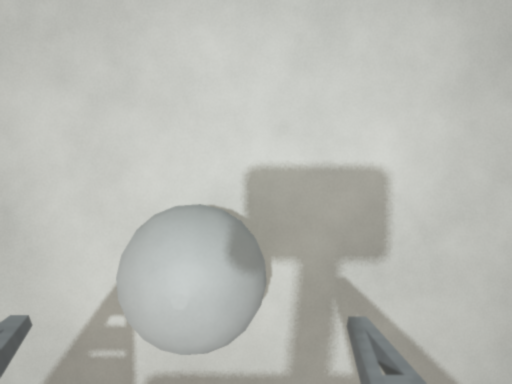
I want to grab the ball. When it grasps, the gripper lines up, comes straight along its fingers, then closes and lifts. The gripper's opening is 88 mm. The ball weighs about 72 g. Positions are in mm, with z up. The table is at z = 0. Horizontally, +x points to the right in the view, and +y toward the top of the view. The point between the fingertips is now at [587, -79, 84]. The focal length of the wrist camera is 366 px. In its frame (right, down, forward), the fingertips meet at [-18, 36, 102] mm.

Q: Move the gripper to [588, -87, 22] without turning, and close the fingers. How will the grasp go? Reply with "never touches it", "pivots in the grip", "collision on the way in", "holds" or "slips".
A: holds
